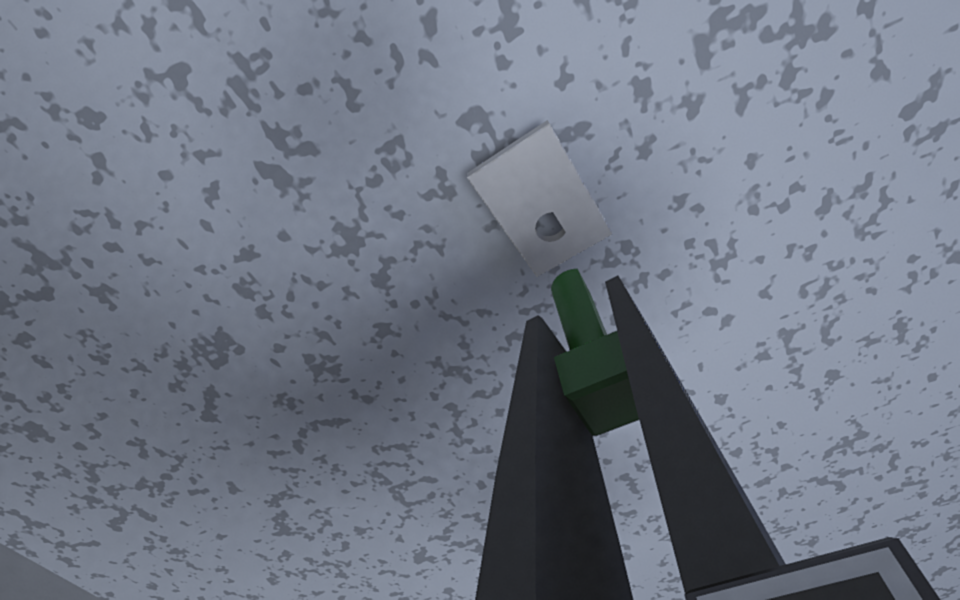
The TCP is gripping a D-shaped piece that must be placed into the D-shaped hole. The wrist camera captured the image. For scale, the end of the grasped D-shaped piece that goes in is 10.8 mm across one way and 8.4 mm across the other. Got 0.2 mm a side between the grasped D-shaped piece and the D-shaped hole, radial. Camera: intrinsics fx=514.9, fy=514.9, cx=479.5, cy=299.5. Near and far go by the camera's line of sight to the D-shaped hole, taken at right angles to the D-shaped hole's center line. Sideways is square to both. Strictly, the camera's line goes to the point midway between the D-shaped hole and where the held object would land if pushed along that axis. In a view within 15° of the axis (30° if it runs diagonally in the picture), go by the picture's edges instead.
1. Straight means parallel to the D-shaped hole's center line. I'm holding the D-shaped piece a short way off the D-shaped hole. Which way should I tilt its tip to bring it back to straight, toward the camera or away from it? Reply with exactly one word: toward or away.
away
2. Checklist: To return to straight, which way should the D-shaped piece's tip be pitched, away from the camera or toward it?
The tip should be pitched 7° away from the camera.
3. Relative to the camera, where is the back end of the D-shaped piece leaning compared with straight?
Away from the camera
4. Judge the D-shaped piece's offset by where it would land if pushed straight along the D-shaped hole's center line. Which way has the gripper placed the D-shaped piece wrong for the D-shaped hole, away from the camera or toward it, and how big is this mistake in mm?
Toward the camera, 10.0 mm.
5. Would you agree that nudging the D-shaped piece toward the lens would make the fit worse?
Yes
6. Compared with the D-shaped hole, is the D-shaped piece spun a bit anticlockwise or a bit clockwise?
clockwise
